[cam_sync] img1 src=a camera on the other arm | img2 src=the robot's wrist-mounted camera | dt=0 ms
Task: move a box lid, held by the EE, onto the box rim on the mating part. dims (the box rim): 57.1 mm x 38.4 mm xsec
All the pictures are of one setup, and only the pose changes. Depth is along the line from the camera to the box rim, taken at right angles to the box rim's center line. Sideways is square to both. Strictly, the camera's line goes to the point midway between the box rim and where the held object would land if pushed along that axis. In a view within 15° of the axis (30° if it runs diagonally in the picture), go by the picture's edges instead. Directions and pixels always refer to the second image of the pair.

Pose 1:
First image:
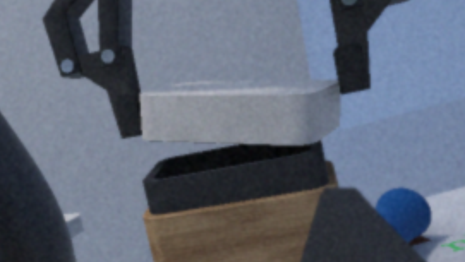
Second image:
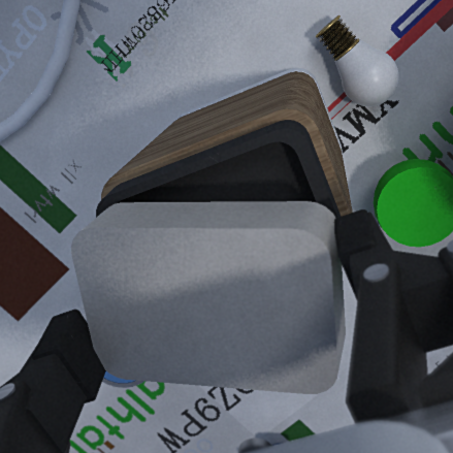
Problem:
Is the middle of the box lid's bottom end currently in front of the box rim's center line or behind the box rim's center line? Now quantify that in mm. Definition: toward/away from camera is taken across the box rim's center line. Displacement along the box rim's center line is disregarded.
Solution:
Behind, 9 mm
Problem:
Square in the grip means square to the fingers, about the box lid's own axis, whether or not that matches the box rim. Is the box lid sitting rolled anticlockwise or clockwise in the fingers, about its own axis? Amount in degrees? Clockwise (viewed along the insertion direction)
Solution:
Clockwise, 17°
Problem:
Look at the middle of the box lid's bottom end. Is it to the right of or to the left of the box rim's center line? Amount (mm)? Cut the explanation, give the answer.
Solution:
Right, 4 mm
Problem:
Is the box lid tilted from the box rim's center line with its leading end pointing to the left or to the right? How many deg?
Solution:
Right, 7°
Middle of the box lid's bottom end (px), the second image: (221, 278)

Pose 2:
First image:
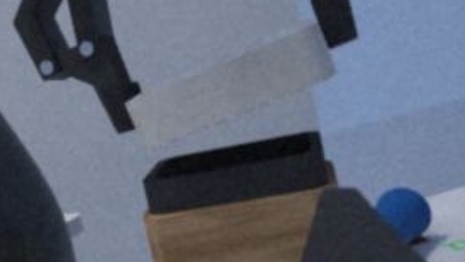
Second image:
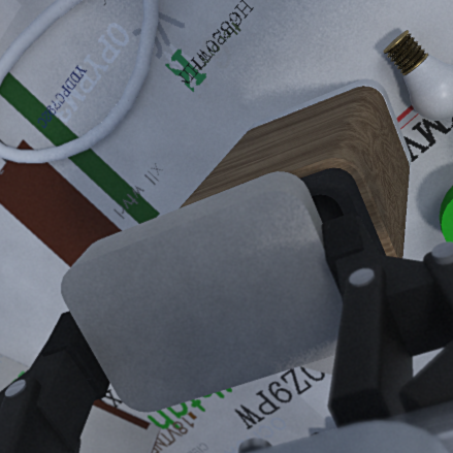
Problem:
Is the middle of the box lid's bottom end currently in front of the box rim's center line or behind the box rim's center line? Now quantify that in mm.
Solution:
In front, 1 mm
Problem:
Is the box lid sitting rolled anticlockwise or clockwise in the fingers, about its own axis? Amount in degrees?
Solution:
Anticlockwise, 1°
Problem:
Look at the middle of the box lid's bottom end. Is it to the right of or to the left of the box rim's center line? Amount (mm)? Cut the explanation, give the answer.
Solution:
Left, 11 mm
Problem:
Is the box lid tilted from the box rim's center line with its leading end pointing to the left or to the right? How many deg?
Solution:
Left, 6°
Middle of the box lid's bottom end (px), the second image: (216, 280)

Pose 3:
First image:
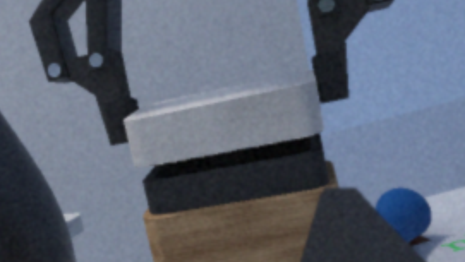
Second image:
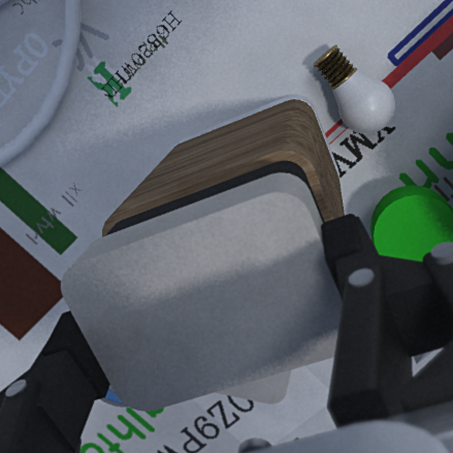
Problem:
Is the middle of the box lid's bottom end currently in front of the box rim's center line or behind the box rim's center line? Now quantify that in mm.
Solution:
0 mm
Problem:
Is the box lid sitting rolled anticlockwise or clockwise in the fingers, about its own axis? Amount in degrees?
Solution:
0°
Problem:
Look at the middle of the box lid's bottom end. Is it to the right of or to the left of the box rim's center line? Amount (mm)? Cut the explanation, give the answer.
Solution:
0 mm
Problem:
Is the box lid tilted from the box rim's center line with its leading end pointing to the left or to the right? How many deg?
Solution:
0°
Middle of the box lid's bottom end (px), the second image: (216, 280)
